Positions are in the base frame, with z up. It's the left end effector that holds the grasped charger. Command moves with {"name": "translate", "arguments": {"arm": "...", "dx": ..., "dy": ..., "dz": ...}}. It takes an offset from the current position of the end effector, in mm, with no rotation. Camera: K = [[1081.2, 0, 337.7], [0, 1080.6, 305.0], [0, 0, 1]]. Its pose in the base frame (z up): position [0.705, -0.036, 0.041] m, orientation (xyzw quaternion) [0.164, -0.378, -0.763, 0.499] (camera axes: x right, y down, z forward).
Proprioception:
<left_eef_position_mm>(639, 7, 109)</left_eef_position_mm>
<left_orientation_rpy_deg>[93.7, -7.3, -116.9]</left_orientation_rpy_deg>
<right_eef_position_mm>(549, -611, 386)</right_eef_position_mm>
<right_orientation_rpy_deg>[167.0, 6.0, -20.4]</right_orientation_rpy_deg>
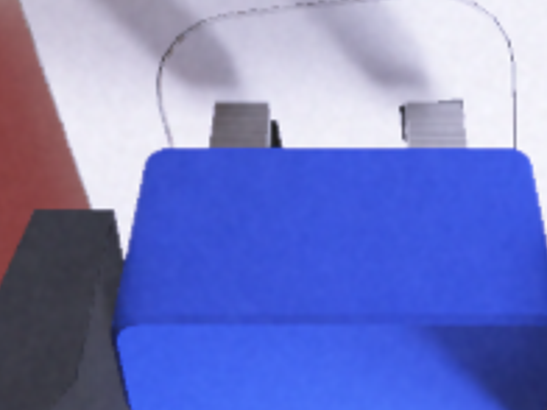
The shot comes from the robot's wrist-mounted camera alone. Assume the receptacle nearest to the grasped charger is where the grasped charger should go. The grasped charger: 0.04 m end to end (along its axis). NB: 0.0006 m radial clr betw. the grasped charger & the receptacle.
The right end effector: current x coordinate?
549

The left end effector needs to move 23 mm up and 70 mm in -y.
{"name": "translate", "arguments": {"arm": "left", "dx": 0, "dy": -70, "dz": 23}}
